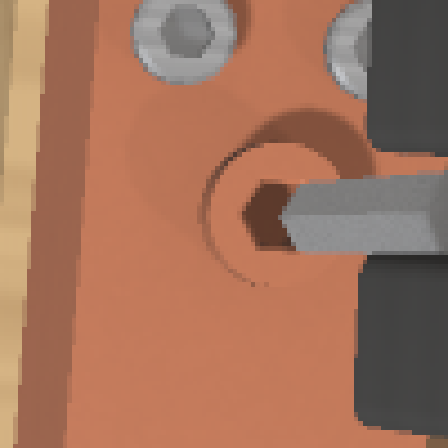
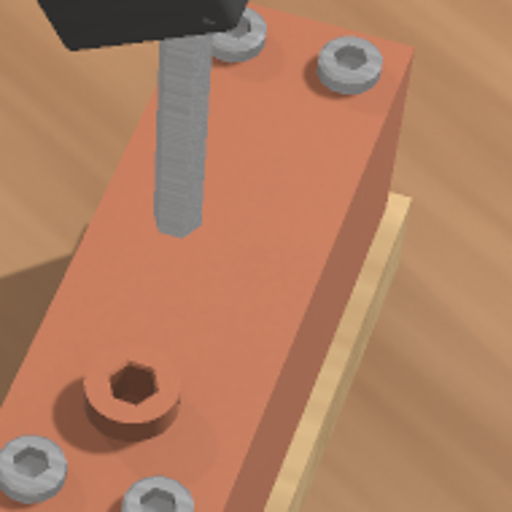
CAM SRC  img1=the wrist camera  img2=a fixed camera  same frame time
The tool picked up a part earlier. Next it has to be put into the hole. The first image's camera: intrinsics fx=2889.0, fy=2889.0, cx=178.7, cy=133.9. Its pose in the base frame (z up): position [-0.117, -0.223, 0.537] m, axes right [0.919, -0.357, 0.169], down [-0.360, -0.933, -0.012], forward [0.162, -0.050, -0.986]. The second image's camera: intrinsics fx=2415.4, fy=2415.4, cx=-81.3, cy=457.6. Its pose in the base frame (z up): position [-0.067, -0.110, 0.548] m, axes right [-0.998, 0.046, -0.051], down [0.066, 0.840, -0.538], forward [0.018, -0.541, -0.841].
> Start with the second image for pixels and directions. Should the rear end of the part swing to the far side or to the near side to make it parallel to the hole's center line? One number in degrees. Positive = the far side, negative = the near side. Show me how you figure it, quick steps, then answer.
If it were straight, the part would be seen about 38° from end-on
It's seen about 37° from end-on
Its rear end leans 38 - 37 = 1° to the near side, so its leading end points to the far side
So: 1

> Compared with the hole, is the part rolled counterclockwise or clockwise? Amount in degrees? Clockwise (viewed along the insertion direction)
2° counterclockwise

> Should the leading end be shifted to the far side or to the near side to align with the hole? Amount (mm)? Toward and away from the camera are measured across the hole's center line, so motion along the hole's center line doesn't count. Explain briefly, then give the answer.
Leading end at (177, 220), hole at (132, 383)
Gap along the axis ≈ 26.4 mm
Pushed straight in, it lands at (166, 393)
Its miss has a component of 8.6 px to the near side
Scale that way ≈ 8.7 px/mm
Offset = 8.6 / 8.7 = 1.0 mm
So: 1.0 mm to the far side
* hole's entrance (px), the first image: (280, 214)
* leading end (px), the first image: (317, 218)
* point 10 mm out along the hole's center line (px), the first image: (314, 217)
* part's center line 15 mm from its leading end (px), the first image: (384, 216)
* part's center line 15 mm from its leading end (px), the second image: (182, 107)
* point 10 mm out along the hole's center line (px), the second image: (134, 321)
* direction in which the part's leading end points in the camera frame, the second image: [0.06, 0.52, 0.85]
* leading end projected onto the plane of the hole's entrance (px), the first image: (227, 211)

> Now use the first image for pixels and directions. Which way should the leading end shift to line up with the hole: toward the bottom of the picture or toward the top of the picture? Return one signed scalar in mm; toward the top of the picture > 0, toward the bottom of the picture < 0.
-0.2
